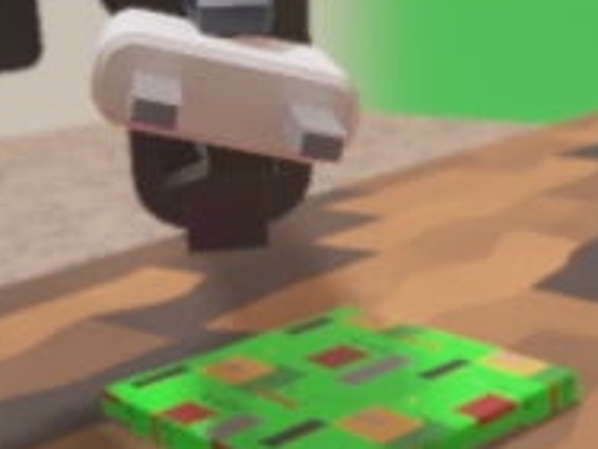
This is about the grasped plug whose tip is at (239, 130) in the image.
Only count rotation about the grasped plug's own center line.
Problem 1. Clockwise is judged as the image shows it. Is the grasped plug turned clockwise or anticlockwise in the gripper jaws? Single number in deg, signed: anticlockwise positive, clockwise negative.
-15

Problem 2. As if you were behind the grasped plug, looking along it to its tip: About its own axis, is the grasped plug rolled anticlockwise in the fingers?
yes

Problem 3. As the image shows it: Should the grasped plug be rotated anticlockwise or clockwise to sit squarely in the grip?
anticlockwise

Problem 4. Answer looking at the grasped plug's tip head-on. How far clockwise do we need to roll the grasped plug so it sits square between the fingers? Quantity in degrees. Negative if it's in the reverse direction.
-15
